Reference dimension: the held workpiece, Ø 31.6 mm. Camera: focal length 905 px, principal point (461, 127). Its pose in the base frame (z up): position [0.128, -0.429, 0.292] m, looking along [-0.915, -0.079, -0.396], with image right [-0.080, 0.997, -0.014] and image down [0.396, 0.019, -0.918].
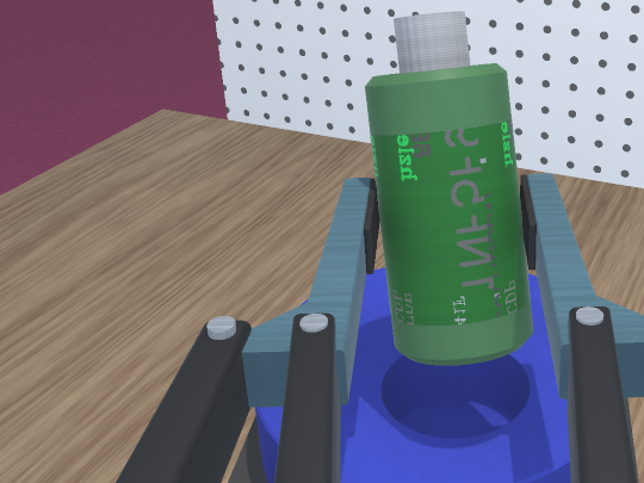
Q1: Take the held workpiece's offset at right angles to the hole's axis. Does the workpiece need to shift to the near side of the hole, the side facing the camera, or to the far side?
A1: far

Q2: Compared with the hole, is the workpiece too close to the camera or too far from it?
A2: Too close

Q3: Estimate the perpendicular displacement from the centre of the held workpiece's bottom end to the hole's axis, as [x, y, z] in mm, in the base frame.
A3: [-5.1, -2.8, 0.0]

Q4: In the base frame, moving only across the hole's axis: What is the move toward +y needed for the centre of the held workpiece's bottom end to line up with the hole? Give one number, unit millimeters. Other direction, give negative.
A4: -3

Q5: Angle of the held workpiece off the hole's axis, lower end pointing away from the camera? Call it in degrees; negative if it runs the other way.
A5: -19

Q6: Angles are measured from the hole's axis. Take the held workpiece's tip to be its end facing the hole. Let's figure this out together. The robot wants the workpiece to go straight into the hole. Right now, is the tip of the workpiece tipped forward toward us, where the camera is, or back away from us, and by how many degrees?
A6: Forward toward us, 19 degrees.

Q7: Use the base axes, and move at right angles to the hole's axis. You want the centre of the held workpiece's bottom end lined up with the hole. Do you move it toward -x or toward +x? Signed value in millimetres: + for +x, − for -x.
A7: -5

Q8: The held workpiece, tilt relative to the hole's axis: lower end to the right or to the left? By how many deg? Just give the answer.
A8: Right, 5°

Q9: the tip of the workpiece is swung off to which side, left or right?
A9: right

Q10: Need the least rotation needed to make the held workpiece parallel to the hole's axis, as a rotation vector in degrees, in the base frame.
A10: [-7, 18, 0]
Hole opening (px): (455, 385)
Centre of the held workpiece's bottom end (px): (464, 344)
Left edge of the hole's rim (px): (381, 387)
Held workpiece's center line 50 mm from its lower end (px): (441, 125)
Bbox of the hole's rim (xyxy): [381, 340, 529, 438]
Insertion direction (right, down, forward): [0.01, 0.92, 0.40]
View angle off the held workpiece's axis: 72°

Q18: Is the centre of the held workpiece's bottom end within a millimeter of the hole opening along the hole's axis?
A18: No
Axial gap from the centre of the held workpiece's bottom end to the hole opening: 16 mm
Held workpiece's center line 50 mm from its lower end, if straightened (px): (461, 142)
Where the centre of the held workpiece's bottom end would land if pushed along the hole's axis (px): (465, 400)
